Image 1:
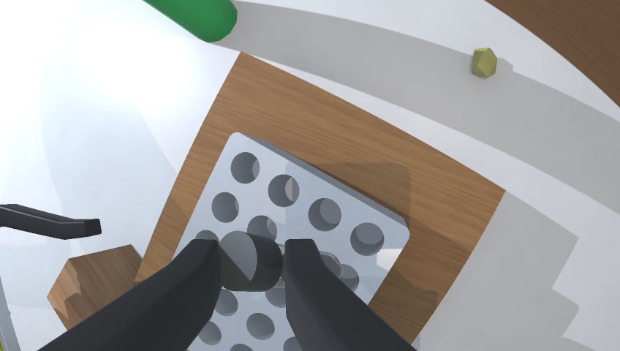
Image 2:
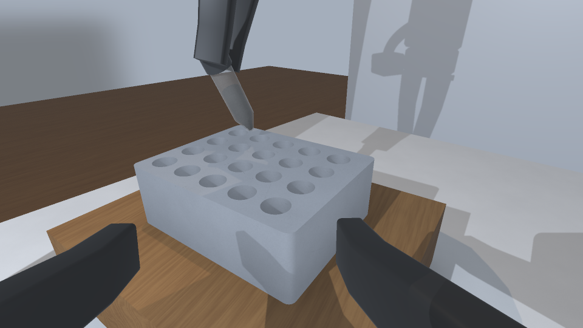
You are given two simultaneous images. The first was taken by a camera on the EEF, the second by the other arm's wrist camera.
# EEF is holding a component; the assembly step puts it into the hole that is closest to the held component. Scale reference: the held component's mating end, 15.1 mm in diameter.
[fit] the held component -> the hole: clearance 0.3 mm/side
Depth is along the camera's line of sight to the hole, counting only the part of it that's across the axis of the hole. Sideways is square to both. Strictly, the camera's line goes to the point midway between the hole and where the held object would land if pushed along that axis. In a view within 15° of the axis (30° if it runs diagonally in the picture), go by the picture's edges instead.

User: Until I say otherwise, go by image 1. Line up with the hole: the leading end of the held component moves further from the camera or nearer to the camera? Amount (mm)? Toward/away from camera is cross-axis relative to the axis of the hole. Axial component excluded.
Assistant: 6 mm further

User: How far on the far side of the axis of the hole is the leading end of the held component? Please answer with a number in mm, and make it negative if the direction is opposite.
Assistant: -6

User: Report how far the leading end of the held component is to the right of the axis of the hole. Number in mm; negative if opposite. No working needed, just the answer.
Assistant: -3

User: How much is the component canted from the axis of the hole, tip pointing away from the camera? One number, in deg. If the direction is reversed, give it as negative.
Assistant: 6

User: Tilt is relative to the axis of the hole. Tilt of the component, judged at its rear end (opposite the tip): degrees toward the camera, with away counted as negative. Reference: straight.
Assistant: 6°

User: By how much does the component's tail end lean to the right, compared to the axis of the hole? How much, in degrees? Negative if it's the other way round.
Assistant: -26

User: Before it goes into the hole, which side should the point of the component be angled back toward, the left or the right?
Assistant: It should be angled back toward the left.
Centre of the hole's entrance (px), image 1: (342, 280)
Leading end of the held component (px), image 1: (340, 271)
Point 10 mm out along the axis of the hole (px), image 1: (339, 286)
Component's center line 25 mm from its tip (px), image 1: (310, 268)
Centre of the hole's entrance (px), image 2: (259, 138)
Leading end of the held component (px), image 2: (251, 129)
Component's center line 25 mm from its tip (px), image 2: (237, 103)
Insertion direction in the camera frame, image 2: [0.00, 0.90, 0.43]
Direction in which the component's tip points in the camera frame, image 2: [0.29, 0.67, 0.68]
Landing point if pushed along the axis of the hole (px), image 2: (251, 138)
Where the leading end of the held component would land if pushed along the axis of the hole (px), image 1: (342, 267)

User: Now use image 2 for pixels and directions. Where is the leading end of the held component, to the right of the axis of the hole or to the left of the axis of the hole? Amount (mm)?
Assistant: 6 mm left

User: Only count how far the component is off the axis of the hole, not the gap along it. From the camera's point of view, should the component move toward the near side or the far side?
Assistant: Toward the near side.

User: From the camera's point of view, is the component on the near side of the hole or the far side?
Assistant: The far side.
